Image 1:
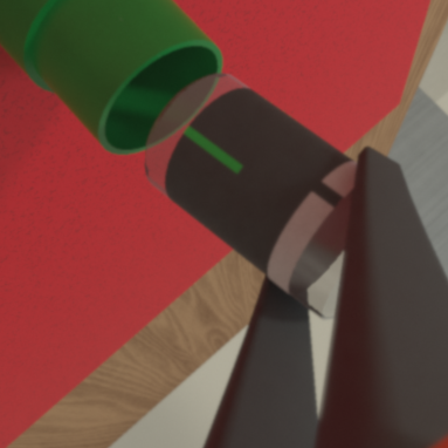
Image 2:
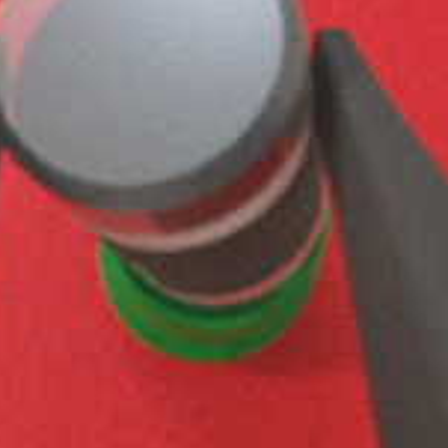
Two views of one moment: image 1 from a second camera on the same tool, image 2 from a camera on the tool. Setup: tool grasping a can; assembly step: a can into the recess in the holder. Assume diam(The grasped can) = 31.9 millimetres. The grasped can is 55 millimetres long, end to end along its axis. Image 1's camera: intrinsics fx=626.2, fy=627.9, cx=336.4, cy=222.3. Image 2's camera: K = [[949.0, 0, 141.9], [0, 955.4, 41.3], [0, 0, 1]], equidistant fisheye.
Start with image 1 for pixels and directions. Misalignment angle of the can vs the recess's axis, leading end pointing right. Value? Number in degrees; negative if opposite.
-9
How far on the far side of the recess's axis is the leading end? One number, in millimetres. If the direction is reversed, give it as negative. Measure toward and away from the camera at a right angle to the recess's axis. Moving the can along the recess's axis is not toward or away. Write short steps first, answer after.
Image 1: leading end at [190, 128], recess at [164, 100]
Image 2: leading end at [217, 198], recess at [214, 214]
Let g be the gap along the axis, d the offset away from image 1's camera, and s the offset to the right in image 1
s ≈ 0.0 mm
In image 1 it looks 8.7 mm out along the axis: 0.89 g + 0.46 d = 8.7
In image 2 it looks 2.4 mm out along the axis: 0.25 g + 0.89 d + 0.38 s = 2.4
Solving: g = 9.8 mm, d = -0.1 mm
Final answer: -0.1
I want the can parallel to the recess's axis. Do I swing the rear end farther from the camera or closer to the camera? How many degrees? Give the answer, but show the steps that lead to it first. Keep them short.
If it were straight, the can would be seen about 66° from end-on
It's seen about 60° from end-on
Its rear end leans 66 - 60 = 6° closer to the camera, so its leading end points farther from the camera
Final answer: Farther, 6°
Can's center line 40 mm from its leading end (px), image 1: [321, 226]
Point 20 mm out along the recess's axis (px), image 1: [218, 158]
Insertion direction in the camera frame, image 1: [-0.68, -0.72, 0.16]
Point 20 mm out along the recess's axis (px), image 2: [221, 178]
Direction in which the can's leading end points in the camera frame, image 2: [0.22, 0.42, 0.88]
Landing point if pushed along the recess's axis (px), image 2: [214, 215]
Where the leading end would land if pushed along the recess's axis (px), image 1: [163, 100]
